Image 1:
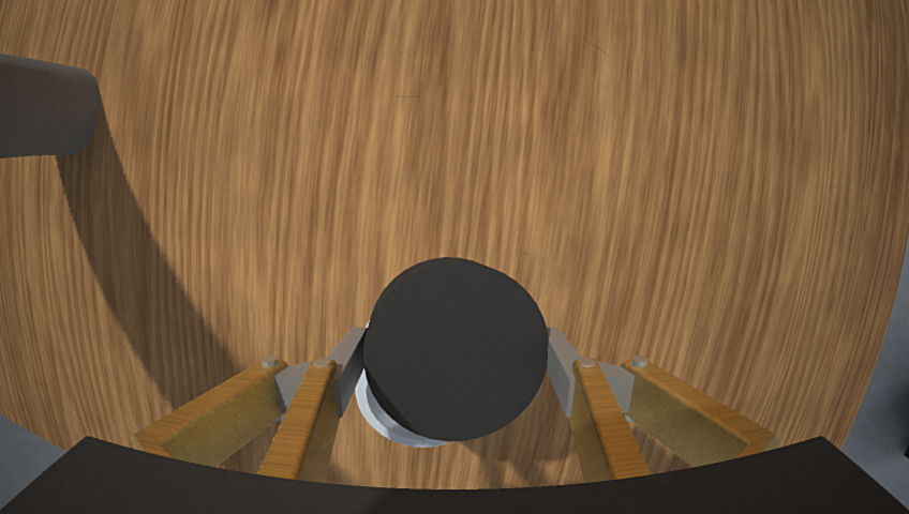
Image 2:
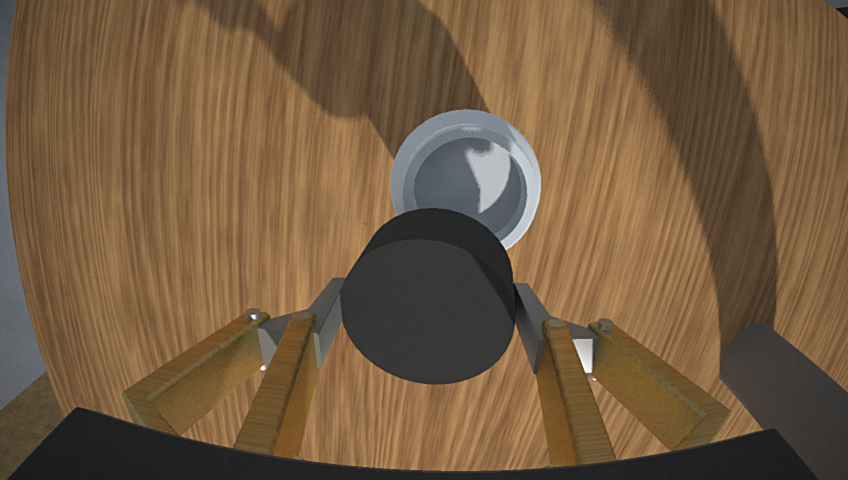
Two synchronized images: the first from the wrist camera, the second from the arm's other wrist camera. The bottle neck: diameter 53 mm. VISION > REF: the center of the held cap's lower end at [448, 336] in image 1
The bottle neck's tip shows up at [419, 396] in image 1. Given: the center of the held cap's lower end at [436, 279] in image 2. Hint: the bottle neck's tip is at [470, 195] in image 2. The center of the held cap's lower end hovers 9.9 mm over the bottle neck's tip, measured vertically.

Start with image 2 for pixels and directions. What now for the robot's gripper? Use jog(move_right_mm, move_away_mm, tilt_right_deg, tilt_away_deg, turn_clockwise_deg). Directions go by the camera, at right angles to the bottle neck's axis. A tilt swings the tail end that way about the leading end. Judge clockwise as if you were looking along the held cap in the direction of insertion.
jog(17.4, -27.6, 9, -6, 0)
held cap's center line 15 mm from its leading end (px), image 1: [454, 347]
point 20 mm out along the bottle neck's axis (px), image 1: [415, 423]
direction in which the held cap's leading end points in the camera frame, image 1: [-0.13, -0.06, 0.99]
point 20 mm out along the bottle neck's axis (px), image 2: [475, 207]
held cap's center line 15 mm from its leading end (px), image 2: [430, 301]
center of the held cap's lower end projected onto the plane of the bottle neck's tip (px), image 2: [436, 270]
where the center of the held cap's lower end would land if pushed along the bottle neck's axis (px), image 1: [448, 327]
